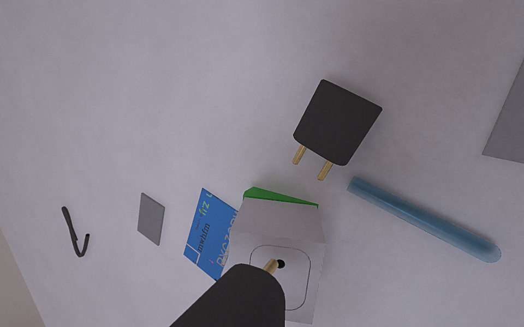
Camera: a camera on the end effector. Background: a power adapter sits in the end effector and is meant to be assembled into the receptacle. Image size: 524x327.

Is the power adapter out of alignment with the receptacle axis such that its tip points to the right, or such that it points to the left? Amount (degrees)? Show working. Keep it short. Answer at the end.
Tip at (273, 283)
20 mm back along its center line: (250, 316)
If it were straight, that would be at (270, 324)
The difference has a component of 20.6 px to the left
At about 2.85 px/mm, that's 20.6 / 2.85 = 7.2 mm
Its tail end leans asin(7.2 / 20) = 21° that way, so its tip points to the right
Final answer: 21° right

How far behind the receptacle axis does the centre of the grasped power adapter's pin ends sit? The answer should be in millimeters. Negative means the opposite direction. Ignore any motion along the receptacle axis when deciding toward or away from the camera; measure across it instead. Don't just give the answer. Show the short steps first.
Tip at (273, 283), receptacle at (278, 278)
Gap along the axis ≈ 26.6 mm
Pushed straight in, it lands at (276, 246)
Its miss has a component of 31.7 px toward the viewer
Scale that way ≈ 1.59 px/mm
Offset = 31.7 / 1.59 = 19.9 mm
Final answer: -19.9

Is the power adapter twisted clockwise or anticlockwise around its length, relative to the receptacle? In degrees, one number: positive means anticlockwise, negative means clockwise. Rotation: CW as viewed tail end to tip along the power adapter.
5

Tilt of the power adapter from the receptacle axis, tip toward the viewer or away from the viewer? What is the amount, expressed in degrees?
3° away

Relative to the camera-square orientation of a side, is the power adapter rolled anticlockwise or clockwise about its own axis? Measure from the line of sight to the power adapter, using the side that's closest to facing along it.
Anticlockwise
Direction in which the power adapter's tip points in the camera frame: [0.46, -0.17, 0.87]
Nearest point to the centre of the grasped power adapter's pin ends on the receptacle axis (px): (275, 320)
